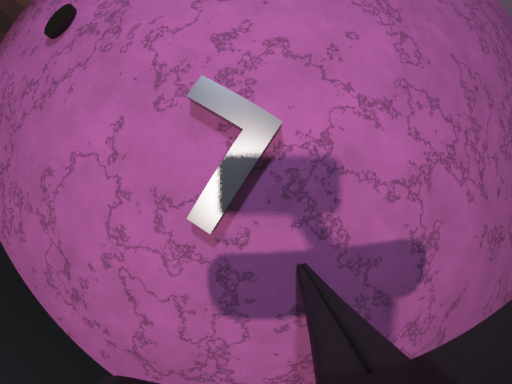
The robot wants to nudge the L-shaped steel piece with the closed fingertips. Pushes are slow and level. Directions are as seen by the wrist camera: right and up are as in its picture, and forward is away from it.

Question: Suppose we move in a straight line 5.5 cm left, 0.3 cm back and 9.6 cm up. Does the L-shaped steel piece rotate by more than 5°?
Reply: No

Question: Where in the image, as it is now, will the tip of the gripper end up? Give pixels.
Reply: (228, 141)
